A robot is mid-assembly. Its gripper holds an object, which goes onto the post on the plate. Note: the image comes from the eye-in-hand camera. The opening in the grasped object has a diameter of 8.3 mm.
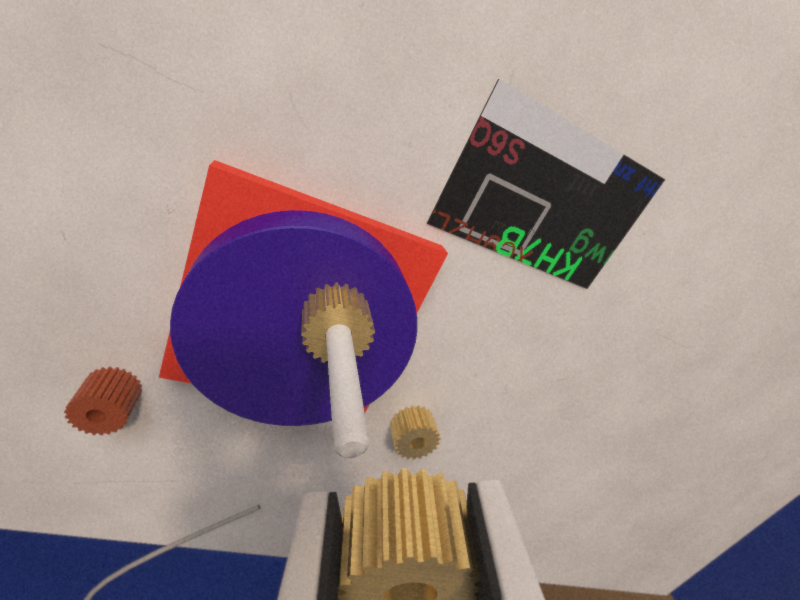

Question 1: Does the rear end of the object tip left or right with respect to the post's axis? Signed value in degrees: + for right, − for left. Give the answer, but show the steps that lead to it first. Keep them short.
Leading end at (405, 507)
10 mm back along its center line: (408, 566)
If it were straight, that would be at (417, 564)
The difference has a component of 9.2 px left
At about 6.19 px/mm, that's 9.2 / 6.19 = 1.5 mm
Its rear end leans asin(1.5 / 10) = 9° that way, so its leading end points right
Answer: -9

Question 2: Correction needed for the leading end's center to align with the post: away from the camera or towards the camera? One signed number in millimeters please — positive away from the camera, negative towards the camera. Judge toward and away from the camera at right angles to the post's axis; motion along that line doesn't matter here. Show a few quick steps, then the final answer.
Leading end at (405, 507), post at (352, 449)
Gap along the axis ≈ 17.5 mm
Pushed straight on, it lands at (388, 434)
Its miss has a component of 7.7 px towards the camera
Scale that way ≈ 3.12 px/mm
Offset = 7.7 / 3.12 = 2.5 mm
Answer: 2.5

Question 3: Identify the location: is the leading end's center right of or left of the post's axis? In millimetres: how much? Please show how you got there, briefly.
Leading end at (405, 507), post at (352, 449)
Gap along the axis ≈ 17.5 mm
Pushed straight on, it lands at (388, 434)
Its miss has a component of 38.8 px right
Scale that way ≈ 4.58 px/mm
Offset = 38.8 / 4.58 = 8.5 mm
Answer: right, 8.5 mm

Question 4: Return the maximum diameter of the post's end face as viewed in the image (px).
25 px

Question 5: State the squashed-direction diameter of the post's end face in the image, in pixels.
17 px

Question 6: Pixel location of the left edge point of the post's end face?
(340, 452)

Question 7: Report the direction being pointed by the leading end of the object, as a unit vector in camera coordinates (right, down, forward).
[-0.05, -0.52, 0.85]

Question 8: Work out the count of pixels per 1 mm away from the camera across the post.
3.1

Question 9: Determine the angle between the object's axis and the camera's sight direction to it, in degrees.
58 deg

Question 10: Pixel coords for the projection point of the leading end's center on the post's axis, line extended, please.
(361, 526)

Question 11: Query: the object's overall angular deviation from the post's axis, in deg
9 deg
